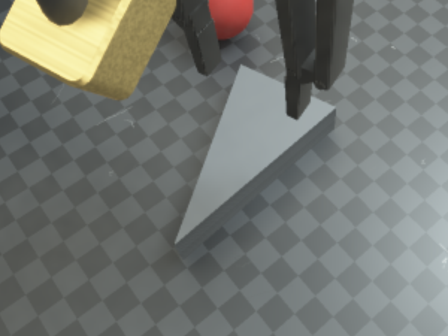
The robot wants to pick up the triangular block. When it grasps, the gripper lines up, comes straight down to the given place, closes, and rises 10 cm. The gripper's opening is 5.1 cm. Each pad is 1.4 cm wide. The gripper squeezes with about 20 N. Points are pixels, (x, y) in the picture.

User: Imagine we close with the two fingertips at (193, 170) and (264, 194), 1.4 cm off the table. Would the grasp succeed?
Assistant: Yes.
